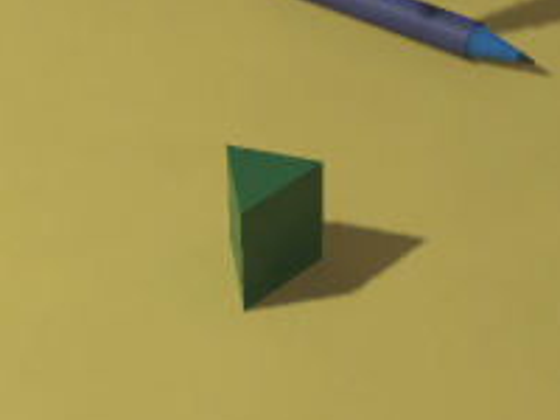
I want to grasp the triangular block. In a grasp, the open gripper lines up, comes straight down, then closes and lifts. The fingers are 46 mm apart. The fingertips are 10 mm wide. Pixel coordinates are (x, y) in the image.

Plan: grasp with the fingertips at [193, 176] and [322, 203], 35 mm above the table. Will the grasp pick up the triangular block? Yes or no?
Yes
